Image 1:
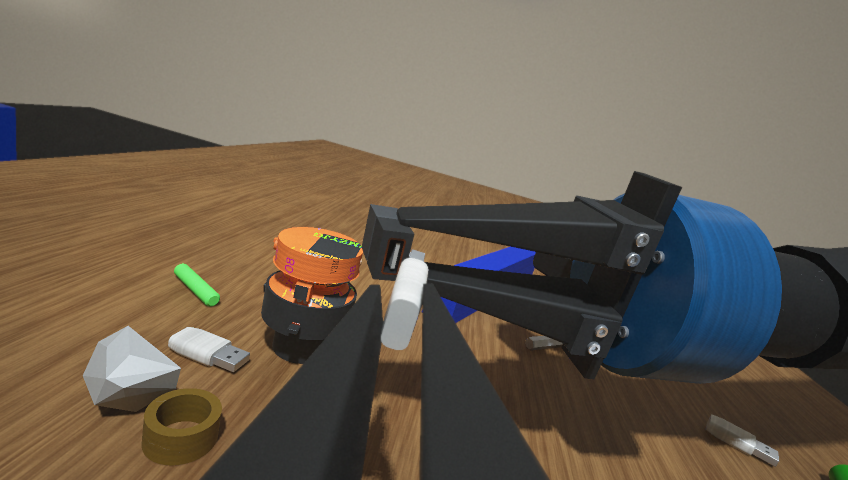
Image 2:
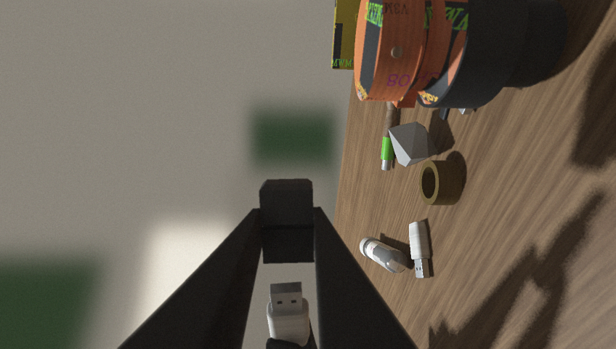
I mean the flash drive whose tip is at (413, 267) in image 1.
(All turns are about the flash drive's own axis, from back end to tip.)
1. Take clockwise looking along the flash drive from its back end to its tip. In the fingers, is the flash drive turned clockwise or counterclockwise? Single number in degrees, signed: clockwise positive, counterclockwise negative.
18
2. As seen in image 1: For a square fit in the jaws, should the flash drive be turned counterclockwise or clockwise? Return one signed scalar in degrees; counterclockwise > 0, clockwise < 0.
18
